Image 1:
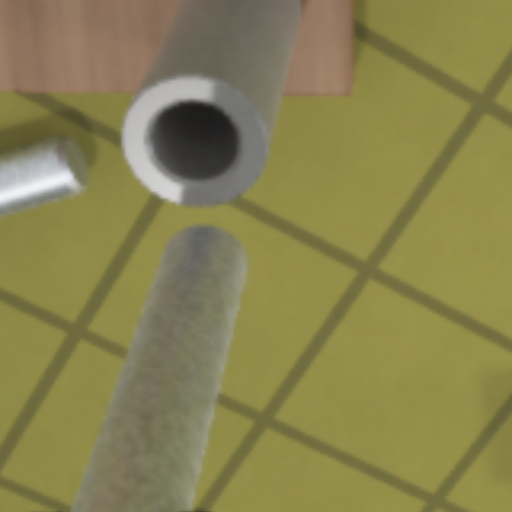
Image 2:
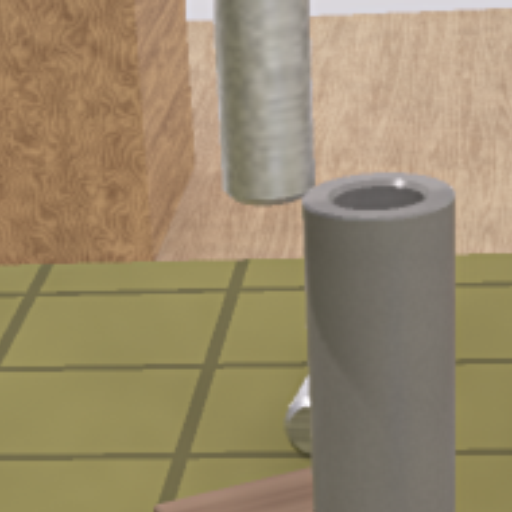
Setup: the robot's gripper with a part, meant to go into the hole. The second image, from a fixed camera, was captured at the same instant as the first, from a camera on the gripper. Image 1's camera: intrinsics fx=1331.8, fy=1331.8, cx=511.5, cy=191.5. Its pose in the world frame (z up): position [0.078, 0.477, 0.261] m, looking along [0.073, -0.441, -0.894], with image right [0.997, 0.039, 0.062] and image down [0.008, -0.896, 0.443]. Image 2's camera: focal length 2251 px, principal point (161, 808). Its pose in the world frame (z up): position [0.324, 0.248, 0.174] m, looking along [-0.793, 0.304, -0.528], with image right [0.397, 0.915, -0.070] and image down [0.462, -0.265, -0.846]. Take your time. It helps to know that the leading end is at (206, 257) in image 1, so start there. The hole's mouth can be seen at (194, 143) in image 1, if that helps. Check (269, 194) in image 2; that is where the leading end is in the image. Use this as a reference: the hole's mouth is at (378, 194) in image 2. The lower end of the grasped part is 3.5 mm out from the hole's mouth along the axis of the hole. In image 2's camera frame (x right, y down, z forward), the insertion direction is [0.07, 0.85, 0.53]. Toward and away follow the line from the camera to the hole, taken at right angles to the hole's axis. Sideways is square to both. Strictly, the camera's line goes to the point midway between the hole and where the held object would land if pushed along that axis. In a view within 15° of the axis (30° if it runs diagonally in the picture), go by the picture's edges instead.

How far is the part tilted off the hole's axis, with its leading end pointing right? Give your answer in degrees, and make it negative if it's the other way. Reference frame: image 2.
0

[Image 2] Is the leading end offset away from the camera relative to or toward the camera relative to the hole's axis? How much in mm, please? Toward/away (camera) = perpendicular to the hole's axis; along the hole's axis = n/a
8.8 mm toward

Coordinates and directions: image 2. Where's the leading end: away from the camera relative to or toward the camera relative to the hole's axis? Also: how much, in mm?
8.8 mm toward

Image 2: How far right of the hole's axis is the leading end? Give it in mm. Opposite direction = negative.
-15.1

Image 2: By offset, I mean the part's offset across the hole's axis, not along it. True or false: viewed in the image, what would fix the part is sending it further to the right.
True
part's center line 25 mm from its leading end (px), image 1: (179, 347)
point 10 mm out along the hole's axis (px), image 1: (183, 172)
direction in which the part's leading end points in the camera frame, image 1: [-0.06, -0.44, 0.89]
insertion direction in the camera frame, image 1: [-0.06, -0.44, 0.89]
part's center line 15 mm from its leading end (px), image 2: (264, 83)
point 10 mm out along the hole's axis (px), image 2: (377, 122)
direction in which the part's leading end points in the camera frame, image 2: [0.07, 0.85, 0.53]
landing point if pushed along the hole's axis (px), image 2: (270, 219)
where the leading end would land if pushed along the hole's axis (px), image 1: (209, 246)

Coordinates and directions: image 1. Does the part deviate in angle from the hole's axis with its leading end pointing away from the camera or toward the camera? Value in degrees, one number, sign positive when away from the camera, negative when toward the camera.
0
